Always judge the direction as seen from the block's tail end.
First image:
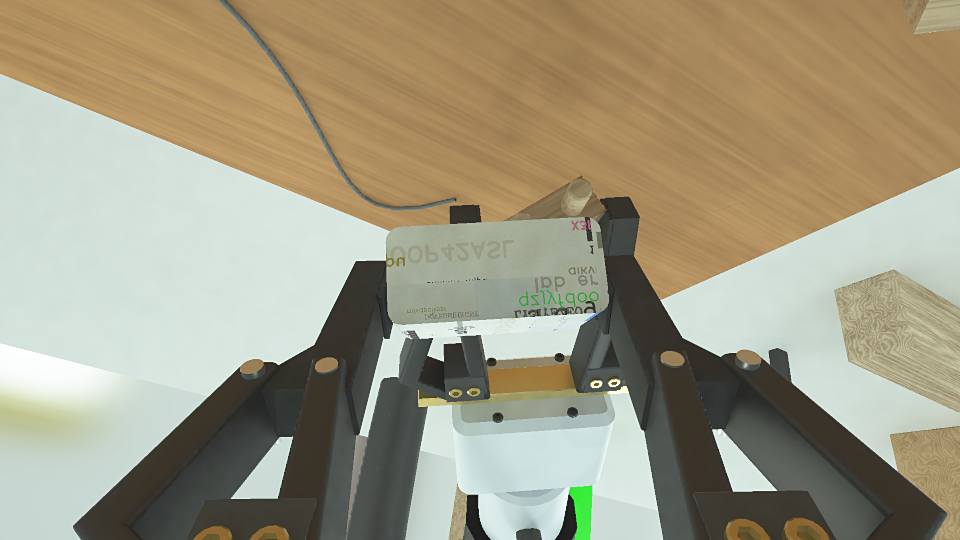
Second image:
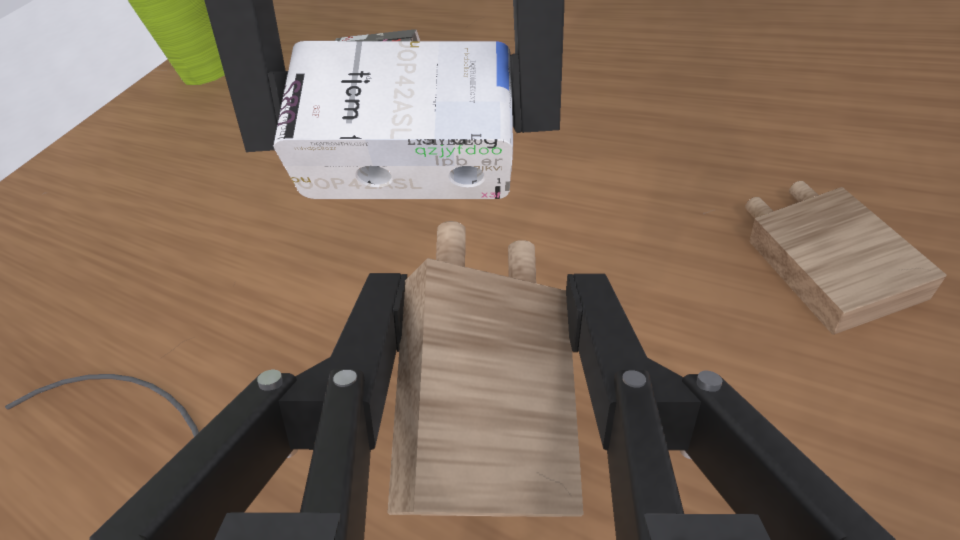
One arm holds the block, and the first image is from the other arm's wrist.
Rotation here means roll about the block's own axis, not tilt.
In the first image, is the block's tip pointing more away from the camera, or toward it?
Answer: toward
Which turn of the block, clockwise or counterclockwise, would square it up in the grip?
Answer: counterclockwise
